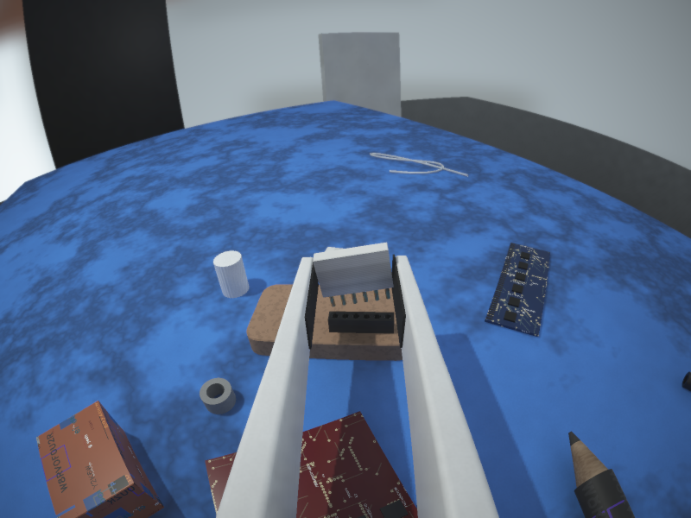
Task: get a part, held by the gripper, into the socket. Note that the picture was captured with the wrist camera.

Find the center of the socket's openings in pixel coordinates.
(361, 316)
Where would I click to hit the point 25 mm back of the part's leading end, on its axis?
(351, 256)
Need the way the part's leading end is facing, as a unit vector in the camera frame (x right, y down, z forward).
[0.19, 0.82, 0.54]
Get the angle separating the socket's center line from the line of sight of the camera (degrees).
48°
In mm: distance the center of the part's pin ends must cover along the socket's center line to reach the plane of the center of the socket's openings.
10 mm
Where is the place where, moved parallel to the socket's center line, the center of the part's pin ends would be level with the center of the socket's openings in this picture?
(361, 318)
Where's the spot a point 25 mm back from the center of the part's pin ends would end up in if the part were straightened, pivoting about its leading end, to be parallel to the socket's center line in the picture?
(358, 255)
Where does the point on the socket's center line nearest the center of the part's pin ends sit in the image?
(360, 299)
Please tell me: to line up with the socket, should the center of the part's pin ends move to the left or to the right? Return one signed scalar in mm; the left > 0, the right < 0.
0
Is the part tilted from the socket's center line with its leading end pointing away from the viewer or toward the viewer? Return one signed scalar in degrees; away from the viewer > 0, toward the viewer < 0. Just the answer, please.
0
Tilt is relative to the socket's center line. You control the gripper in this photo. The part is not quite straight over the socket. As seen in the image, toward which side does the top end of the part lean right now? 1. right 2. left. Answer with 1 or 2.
2
